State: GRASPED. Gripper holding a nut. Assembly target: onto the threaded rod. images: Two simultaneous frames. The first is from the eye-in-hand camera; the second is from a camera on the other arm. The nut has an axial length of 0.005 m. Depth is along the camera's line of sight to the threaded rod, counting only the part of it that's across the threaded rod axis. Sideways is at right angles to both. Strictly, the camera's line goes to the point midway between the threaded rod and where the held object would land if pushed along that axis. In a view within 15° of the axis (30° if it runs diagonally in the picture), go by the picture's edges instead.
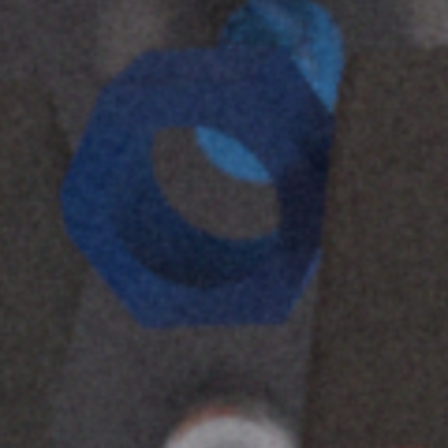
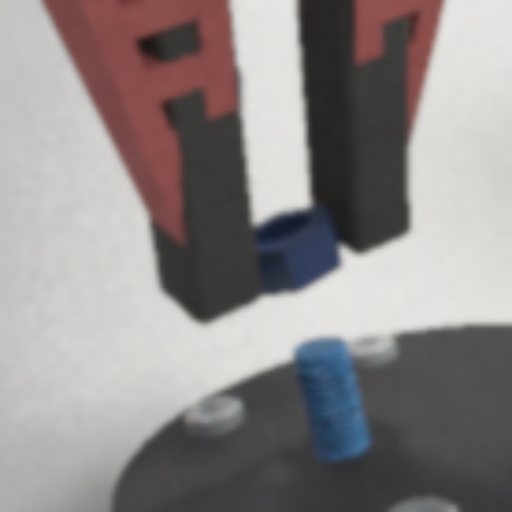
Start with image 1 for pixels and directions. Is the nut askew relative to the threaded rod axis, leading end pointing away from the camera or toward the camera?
toward

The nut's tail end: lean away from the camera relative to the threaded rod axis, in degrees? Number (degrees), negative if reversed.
5

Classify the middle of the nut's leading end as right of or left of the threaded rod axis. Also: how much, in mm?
0 mm

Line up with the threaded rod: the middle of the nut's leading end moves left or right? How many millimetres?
0 mm

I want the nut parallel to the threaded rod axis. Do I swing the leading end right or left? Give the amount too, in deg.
8° left

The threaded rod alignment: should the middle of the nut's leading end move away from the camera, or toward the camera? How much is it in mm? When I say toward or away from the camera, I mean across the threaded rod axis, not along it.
0 mm

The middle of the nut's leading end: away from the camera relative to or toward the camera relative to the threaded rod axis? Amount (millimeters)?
0 mm
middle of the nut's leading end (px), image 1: (231, 162)
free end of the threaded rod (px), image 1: (258, 119)
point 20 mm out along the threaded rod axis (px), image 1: (197, 291)
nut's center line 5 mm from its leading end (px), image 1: (194, 207)
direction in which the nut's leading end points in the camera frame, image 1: [0.10, -0.34, 0.93]
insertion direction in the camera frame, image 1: [-0.06, -0.32, 0.95]
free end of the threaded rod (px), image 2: (318, 345)
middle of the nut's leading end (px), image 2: (297, 273)
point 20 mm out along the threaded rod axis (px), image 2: (275, 156)
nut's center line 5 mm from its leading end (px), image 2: (280, 229)
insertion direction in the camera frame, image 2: [0.22, 0.94, 0.27]
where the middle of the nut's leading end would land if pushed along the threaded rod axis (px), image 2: (314, 344)
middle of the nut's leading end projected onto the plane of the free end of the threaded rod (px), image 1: (252, 107)

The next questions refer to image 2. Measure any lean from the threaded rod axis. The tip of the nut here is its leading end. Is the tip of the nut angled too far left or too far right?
Too far right

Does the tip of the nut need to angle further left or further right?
Further left
